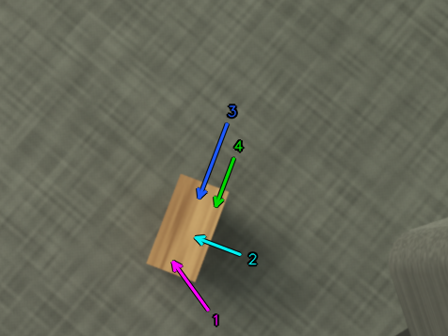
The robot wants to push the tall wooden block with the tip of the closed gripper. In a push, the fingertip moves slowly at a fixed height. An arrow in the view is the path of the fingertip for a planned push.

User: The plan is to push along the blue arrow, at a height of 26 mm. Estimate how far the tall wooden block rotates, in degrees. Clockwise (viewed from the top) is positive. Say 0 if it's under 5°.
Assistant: 0
